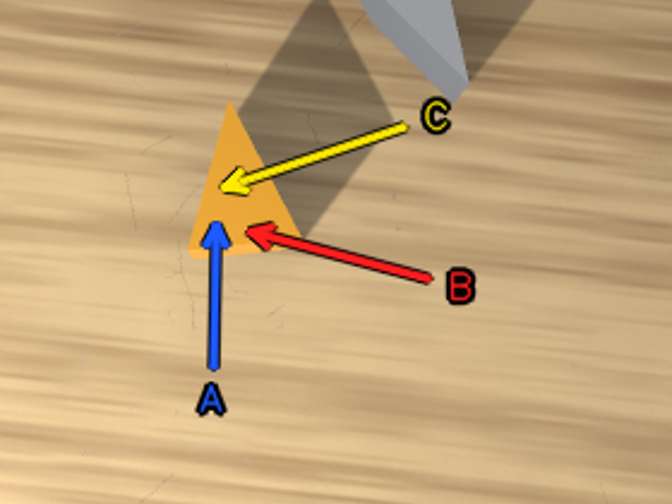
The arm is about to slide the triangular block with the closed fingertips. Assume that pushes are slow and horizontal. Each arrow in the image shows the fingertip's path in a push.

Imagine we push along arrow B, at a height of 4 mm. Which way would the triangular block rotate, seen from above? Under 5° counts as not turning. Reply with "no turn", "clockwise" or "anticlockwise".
clockwise
